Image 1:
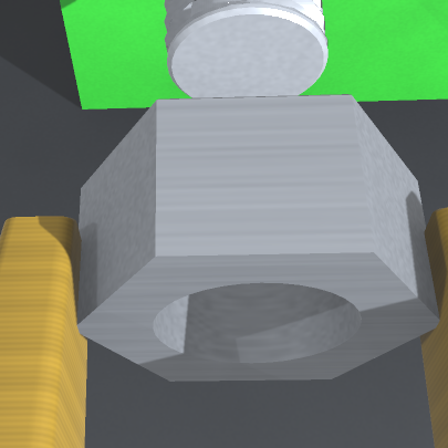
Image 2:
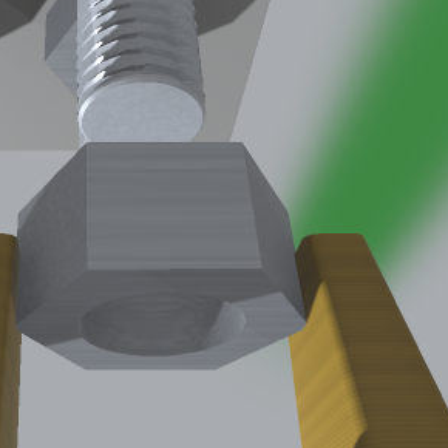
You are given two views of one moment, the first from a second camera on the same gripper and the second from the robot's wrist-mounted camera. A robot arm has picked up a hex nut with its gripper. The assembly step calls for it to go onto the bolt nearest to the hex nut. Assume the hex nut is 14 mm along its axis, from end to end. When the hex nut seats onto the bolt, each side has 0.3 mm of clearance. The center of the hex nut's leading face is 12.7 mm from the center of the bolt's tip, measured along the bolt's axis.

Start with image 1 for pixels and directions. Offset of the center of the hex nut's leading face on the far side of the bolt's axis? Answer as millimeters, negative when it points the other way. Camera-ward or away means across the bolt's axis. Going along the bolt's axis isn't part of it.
0
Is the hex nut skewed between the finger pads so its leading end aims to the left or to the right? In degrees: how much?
0°
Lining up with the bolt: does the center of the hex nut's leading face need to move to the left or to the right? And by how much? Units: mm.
right, 1 mm
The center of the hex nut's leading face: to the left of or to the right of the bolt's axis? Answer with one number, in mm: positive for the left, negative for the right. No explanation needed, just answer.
1
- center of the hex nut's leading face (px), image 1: (247,181)
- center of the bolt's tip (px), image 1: (247,65)
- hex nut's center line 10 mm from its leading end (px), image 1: (253,285)
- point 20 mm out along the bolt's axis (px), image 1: (260,253)
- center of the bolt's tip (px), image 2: (141,122)
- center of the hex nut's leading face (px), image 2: (153,210)
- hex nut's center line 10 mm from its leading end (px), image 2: (158,293)
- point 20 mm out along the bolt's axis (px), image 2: (150,272)
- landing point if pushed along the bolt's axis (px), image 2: (147,119)
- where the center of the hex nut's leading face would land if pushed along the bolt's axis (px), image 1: (240,69)
